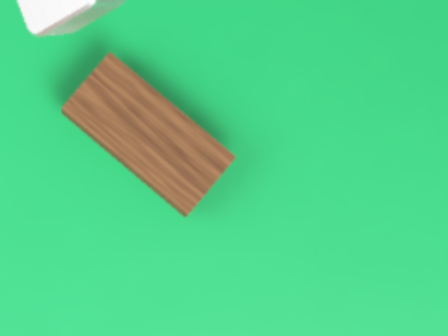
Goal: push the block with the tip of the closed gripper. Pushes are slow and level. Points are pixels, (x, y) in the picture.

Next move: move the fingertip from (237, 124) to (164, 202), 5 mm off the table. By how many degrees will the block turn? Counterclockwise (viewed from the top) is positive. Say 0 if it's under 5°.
-45
